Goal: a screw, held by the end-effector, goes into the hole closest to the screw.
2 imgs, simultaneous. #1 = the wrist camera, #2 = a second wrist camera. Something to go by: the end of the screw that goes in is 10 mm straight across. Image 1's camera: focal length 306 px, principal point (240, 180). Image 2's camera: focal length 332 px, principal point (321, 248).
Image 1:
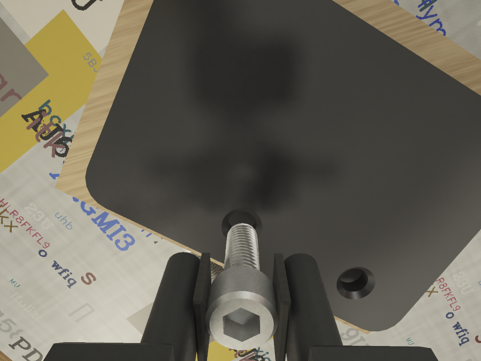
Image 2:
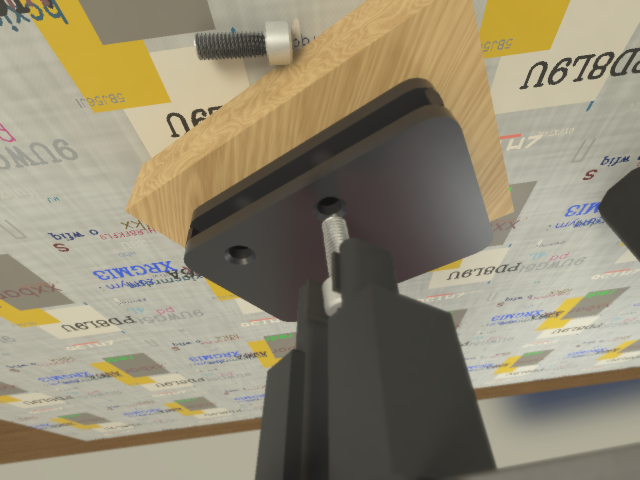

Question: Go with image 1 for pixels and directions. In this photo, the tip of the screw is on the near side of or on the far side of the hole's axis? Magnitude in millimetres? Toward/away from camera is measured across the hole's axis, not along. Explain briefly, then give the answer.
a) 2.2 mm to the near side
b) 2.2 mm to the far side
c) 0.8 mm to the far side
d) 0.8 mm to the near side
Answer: Image 1: leading end at (242, 235), hole at (241, 227)
Image 2: leading end at (333, 224), hole at (330, 209)
Let g be the gap along the axis, d the offset away from image 1's camera, and s the offset to the right in image 1
s ≈ 0.2 mm
In image 1 it looks 2.8 mm out along the axis: 0.45 g + 0.89 d = 2.8
In image 2 it looks 6.0 mm out along the axis: 0.71 g - 0.44 d + 0.55 s = 6.0
Solving: g = 7.8 mm, d = -0.8 mm
Final answer: d
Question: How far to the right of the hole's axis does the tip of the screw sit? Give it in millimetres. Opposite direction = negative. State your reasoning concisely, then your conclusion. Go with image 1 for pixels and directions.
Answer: Leading end at (242, 235), hole at (241, 227)
Gap along the axis ≈ 7.9 mm
Pushed straight in, it lands at (242, 225)
Its miss has a component of 0.5 px right
Scale that way ≈ 2.82 px/mm
Offset = 0.5 / 2.82 = 0.2 mm
Final answer: 0.2
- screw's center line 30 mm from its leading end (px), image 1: (241, 297)
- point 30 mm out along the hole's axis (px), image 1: (241, 279)
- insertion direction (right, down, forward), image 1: [0.01, -0.31, 0.95]
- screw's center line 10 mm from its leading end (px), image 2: (337, 243)
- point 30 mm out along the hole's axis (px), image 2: (340, 268)
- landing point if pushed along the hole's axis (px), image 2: (331, 210)
